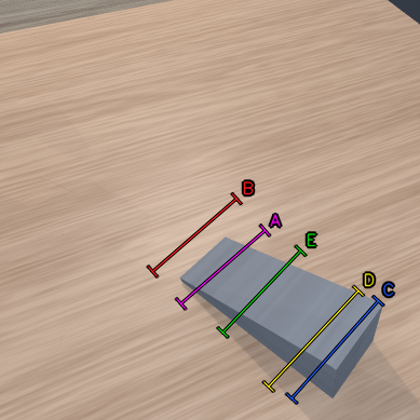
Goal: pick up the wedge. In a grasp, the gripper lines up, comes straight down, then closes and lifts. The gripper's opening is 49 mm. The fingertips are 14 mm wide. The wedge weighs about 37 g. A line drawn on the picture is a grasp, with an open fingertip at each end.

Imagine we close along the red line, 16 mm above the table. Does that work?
No.
